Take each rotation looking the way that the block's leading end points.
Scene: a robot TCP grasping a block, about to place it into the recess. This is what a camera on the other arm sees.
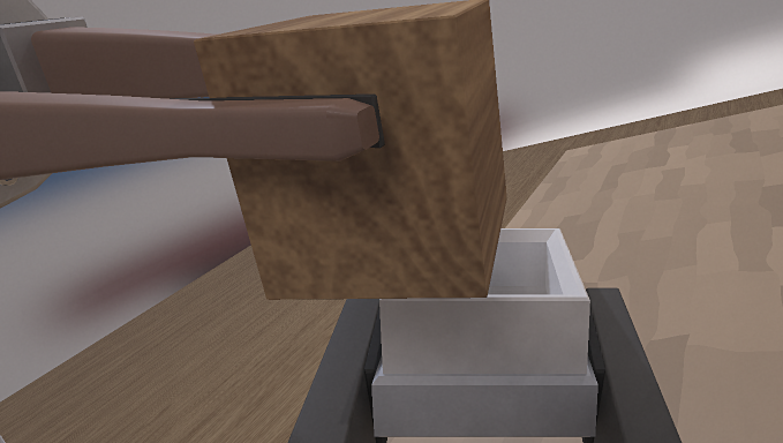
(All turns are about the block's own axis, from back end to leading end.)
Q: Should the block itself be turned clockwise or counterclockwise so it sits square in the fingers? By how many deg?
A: 12° clockwise
